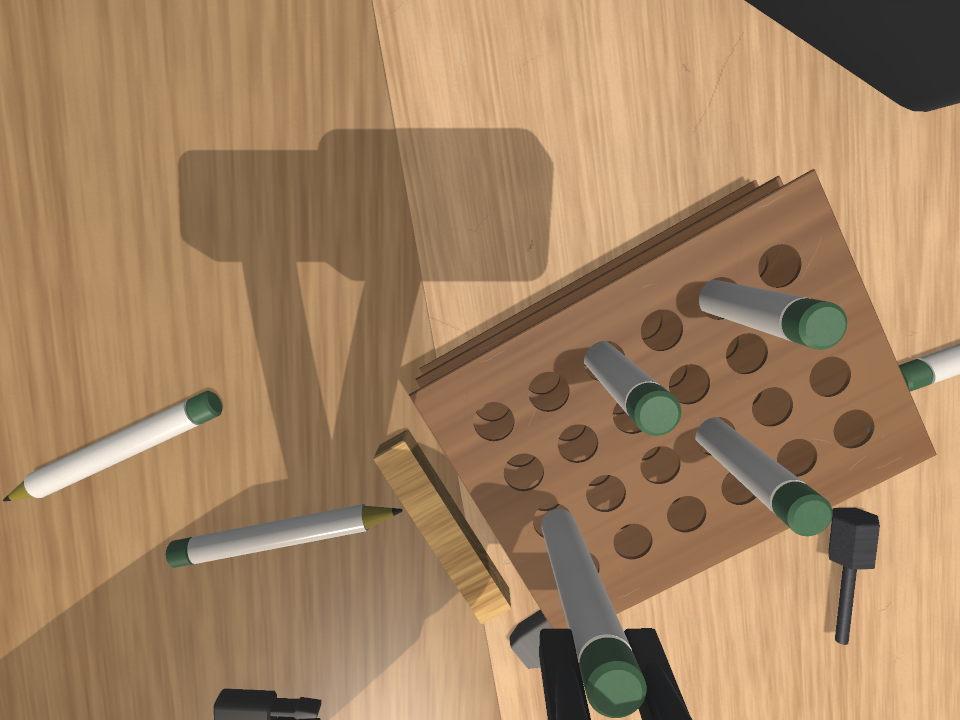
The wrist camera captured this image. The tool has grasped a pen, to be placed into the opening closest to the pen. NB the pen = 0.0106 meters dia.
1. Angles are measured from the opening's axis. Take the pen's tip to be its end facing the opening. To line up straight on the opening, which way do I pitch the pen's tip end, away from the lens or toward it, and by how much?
Toward the lens, 7°
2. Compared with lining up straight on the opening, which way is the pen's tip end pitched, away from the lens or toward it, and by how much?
Away from the lens, 7°
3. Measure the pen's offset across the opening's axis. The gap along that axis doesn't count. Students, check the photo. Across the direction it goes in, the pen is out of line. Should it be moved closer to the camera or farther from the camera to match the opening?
Farther
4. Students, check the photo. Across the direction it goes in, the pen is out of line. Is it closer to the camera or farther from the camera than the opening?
Closer
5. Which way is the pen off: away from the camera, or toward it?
toward
